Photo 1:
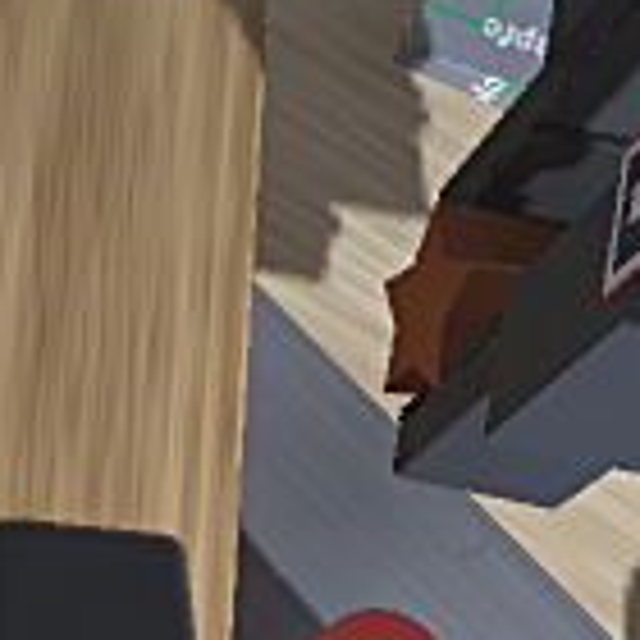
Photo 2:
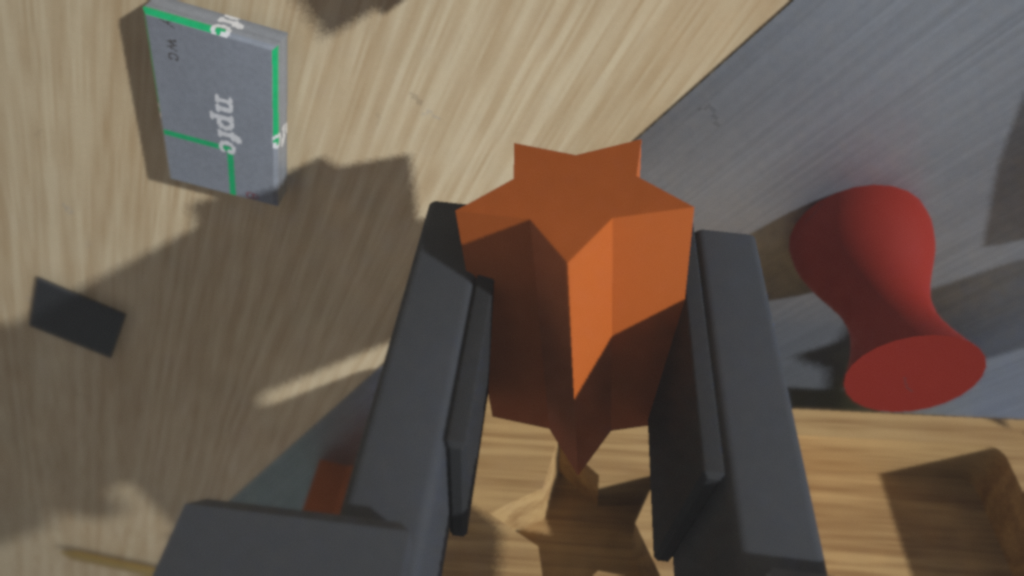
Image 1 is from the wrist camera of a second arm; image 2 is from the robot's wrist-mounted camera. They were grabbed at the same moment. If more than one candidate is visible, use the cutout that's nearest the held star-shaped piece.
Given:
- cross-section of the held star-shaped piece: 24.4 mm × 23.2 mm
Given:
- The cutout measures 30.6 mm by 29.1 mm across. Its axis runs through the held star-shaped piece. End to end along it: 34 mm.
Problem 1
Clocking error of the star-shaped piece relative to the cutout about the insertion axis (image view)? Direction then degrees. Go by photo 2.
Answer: CCW 17.8 deg

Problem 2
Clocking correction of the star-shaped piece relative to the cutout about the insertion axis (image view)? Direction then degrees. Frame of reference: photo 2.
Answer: CW 17.8 deg

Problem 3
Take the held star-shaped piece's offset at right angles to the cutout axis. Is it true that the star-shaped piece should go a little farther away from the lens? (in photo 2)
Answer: No

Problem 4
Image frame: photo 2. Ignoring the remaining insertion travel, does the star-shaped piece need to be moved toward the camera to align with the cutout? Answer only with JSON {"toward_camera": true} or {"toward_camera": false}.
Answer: {"toward_camera": true}

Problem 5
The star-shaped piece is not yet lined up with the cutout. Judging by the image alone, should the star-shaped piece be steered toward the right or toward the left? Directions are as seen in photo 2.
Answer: Toward the right

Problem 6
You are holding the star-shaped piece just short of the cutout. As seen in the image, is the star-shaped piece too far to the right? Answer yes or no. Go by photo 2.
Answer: No

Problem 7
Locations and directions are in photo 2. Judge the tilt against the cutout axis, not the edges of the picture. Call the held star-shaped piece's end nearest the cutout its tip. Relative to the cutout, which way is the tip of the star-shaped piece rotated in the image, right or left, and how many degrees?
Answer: Right, 2.3 degrees

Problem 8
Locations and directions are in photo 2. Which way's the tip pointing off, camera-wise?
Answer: Toward the camera.

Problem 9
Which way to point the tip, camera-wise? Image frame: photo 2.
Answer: Away from the camera.

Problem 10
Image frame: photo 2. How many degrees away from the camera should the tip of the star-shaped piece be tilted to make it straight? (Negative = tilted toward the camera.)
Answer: 4.6°
